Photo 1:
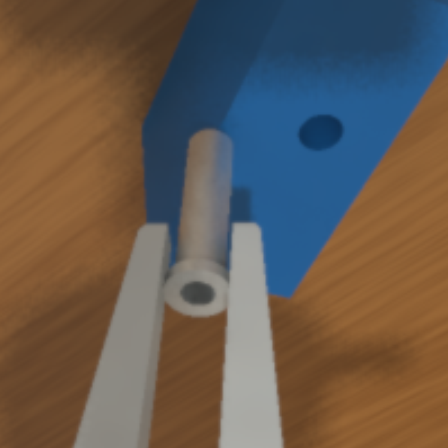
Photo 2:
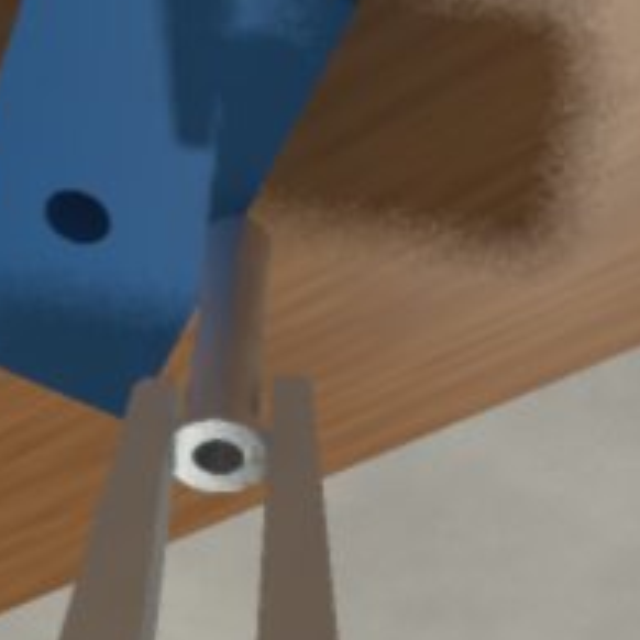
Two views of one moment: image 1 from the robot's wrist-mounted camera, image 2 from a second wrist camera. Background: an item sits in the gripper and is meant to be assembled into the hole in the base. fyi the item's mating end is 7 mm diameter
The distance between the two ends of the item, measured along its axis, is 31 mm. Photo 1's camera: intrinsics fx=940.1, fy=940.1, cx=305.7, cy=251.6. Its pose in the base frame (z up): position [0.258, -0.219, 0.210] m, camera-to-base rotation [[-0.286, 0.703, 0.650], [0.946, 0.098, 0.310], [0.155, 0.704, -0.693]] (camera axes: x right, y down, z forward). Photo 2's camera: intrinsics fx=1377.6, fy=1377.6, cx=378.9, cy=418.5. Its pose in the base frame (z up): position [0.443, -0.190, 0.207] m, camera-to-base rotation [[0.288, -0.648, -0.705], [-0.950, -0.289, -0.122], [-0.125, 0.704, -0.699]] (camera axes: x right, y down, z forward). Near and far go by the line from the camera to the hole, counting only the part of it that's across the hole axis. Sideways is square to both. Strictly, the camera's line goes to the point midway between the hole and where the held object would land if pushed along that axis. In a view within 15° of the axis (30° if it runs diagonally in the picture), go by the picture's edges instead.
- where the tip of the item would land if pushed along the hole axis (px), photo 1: (210, 141)
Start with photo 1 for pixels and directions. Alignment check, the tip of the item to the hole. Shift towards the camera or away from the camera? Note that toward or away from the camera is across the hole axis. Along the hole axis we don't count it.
away
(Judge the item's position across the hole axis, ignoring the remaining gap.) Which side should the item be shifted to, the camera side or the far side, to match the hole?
The far side, 3 mm.
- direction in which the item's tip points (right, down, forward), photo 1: [-0.02, -0.71, 0.70]
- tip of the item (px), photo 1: (211, 146)
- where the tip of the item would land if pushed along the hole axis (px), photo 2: (240, 233)
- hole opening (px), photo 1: (320, 132)
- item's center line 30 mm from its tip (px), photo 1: (198, 286)
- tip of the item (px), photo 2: (237, 242)
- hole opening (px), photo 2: (77, 217)
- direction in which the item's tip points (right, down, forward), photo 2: [-0.02, -0.71, 0.70]
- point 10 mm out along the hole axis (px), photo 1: (331, 172)
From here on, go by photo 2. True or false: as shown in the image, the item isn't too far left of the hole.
True
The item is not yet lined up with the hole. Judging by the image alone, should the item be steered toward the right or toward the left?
Toward the left
